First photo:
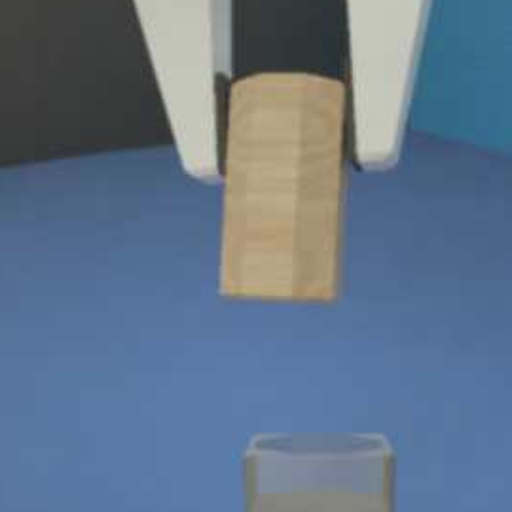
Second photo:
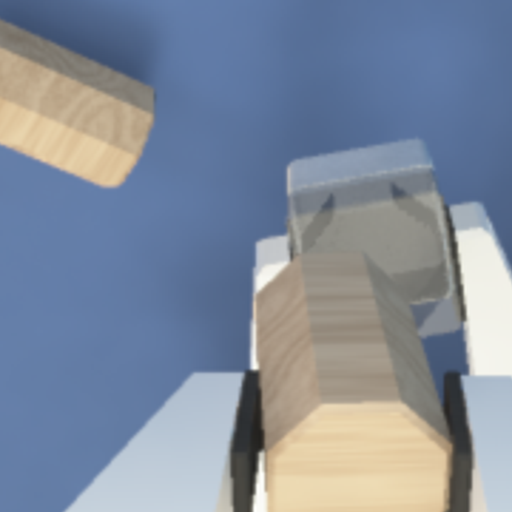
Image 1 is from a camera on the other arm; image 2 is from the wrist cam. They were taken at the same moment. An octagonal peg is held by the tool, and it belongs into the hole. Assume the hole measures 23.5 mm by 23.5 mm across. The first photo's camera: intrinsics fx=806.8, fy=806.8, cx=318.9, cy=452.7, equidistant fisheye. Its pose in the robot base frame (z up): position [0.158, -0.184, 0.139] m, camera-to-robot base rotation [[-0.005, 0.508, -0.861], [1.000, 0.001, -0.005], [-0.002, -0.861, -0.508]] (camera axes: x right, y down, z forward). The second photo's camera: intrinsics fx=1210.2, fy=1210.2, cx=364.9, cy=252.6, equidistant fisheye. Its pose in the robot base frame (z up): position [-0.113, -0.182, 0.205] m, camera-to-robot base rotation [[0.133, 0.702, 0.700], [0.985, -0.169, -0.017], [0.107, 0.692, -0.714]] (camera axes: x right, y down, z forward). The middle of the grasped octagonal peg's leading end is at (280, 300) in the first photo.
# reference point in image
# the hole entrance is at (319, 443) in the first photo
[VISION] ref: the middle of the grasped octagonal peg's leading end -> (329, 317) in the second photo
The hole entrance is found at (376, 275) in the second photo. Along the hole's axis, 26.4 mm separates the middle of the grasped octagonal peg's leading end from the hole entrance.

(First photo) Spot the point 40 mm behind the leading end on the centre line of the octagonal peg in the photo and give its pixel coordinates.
(291, 94)

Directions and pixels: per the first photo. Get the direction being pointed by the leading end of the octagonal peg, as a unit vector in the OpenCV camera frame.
[-0.05, 0.98, 0.20]

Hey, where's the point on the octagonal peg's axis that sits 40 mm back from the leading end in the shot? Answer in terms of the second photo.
(358, 479)

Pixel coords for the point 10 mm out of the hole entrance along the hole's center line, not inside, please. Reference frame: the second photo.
(380, 301)

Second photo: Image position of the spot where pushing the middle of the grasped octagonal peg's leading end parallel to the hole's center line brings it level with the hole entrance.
(325, 245)

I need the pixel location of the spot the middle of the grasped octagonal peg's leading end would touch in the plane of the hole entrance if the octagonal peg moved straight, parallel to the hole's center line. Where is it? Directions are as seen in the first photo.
(281, 438)

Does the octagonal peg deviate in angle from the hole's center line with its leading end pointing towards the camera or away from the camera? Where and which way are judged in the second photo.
towards

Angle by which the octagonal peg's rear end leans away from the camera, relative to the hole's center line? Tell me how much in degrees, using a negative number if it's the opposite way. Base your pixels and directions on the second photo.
2

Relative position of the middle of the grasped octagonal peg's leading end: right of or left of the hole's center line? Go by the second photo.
left

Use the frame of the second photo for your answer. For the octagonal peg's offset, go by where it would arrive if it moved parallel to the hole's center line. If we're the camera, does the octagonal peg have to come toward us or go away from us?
away from us

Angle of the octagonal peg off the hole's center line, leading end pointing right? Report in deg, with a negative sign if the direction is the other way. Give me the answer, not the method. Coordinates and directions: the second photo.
-3

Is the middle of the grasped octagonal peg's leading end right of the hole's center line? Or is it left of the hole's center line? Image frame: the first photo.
left

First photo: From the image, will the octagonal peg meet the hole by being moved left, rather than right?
No
